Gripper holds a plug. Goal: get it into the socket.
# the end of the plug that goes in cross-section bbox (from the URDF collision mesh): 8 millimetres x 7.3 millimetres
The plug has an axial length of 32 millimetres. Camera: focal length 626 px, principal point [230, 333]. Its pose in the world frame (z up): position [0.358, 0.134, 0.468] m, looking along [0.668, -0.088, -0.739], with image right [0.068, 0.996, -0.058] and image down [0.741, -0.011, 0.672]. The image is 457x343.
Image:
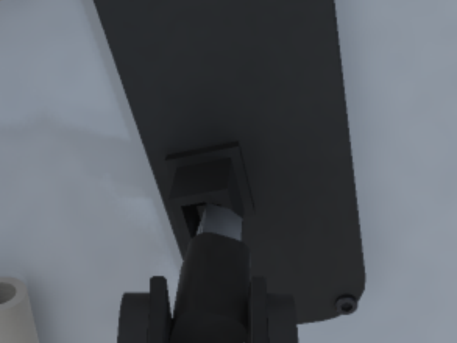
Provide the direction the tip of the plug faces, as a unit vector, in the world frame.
[-0.03, 0.00, -1.00]

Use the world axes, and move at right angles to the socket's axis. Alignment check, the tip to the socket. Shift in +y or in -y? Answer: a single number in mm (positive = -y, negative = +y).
+3.3

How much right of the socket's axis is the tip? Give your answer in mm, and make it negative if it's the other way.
+2.8

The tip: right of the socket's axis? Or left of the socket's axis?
Right

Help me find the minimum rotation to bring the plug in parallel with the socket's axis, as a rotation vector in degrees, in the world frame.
[0, -2, 0]

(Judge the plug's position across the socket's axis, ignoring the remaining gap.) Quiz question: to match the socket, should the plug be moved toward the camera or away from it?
Away from it

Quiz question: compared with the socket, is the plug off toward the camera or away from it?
Toward it

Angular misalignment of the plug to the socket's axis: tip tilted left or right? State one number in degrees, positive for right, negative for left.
-1

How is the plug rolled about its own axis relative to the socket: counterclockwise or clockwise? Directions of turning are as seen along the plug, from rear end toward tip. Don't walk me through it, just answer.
Clockwise

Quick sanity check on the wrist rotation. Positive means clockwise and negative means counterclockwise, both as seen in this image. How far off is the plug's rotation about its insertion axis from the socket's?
30°

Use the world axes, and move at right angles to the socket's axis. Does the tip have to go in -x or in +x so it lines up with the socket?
+x

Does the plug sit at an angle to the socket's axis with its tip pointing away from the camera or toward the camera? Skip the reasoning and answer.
Toward
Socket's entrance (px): [205, 221]
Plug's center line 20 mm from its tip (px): [212, 291]
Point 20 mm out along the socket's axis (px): [195, 282]
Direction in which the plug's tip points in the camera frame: [0.05, -0.70, 0.72]
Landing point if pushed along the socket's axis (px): [221, 212]
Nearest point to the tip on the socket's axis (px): [203, 233]
